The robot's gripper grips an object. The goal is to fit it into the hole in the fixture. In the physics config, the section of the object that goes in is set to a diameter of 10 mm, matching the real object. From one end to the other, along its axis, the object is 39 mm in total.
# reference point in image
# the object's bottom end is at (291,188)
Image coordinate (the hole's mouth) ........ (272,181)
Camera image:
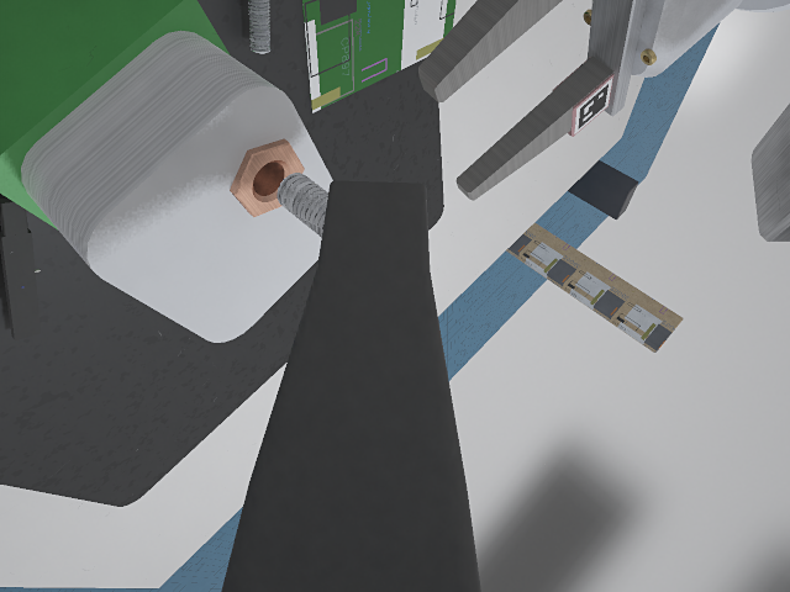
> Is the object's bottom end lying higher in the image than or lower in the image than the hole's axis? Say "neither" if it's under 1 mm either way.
higher

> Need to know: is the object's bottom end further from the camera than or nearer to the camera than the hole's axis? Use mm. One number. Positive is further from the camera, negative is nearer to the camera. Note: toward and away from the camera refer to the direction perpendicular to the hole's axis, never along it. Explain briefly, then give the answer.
Tip at (291,188), hole at (272,181)
Gap along the axis ≈ 9.6 mm
Pushed straight in, it lands at (268,170)
Its miss has a component of 9.0 px nearer to the camera
Scale that way ≈ 2.63 px/mm
Offset = 9.0 / 2.63 = 3.4 mm
Answer: -3.4

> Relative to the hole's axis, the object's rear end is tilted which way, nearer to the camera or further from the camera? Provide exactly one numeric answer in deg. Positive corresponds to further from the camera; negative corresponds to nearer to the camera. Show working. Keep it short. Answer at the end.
Tip at (291,188)
10 mm back along its center line: (316,208)
If it were straight, that would be at (316,208)
The difference has a component of 0.3 px nearer to the camera
At about 2.43 px/mm, that's 0.3 / 2.43 = 0.1 mm
Its rear end leans asin(0.1 / 10) = 1° that way, so its tip points further from the camera
Answer: -1
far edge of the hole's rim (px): (282,189)
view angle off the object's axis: 50 degrees
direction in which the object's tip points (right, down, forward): [-0.71, -0.57, 0.41]
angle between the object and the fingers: 46 degrees
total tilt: 1 degree
